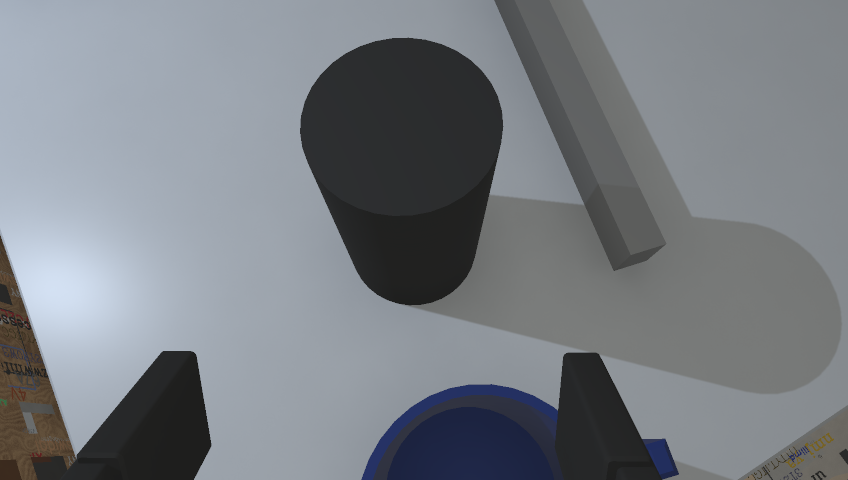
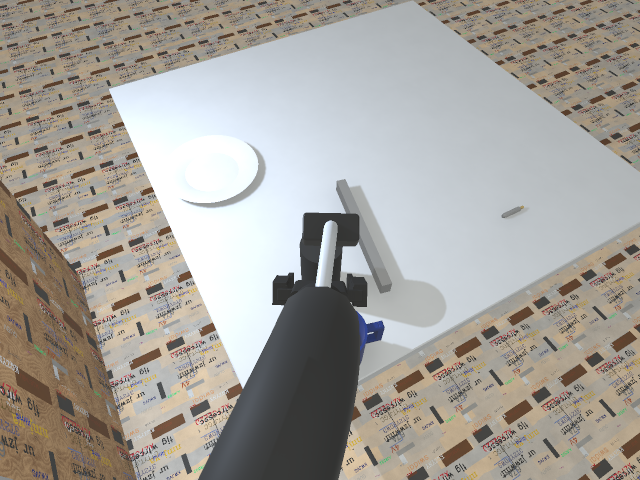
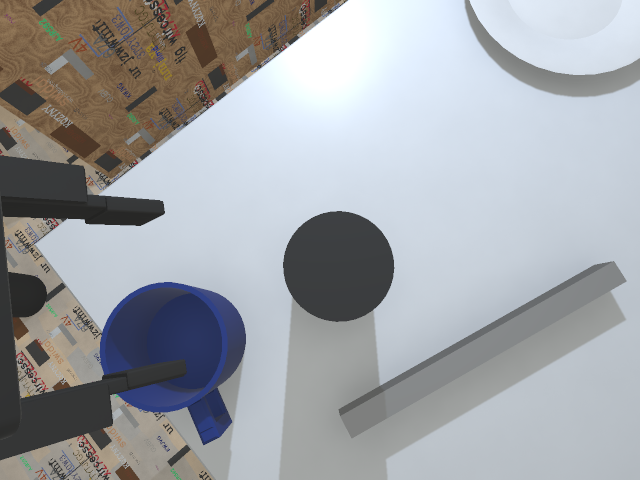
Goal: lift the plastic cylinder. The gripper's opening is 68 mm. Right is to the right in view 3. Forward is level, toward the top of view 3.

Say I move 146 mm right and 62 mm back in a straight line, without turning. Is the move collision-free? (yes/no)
yes
